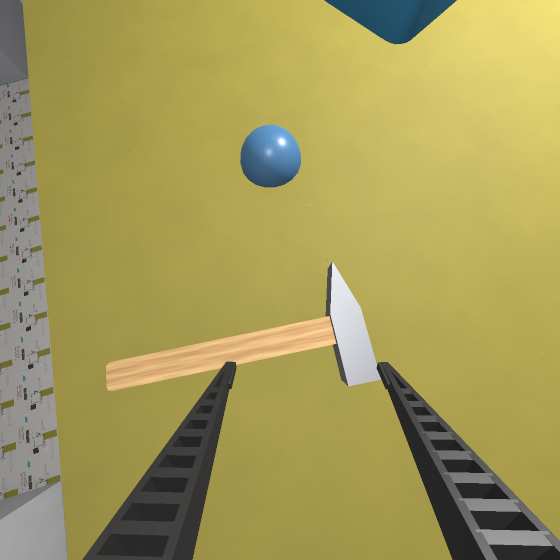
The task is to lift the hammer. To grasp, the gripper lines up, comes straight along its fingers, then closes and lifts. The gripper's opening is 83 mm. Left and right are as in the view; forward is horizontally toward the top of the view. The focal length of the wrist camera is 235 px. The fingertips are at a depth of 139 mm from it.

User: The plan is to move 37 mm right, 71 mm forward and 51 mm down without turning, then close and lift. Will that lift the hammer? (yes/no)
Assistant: no
